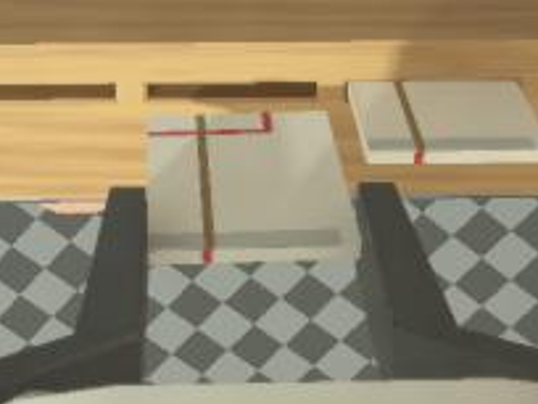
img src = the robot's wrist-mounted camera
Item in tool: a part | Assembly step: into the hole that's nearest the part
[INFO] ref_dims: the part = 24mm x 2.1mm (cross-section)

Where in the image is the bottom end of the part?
(237, 119)

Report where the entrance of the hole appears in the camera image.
(232, 92)

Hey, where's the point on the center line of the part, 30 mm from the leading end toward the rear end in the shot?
(253, 244)

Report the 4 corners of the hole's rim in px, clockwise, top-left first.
(147, 85), (317, 83), (316, 99), (147, 100)

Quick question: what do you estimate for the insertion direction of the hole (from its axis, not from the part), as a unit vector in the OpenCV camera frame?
[-0.01, -0.38, 0.93]

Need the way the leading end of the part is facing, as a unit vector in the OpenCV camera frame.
[-0.04, -0.38, 0.92]

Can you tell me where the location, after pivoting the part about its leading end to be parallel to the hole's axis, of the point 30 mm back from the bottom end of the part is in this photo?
(248, 243)

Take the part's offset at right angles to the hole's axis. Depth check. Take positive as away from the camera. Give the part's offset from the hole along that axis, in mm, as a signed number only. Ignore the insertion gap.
-1.1
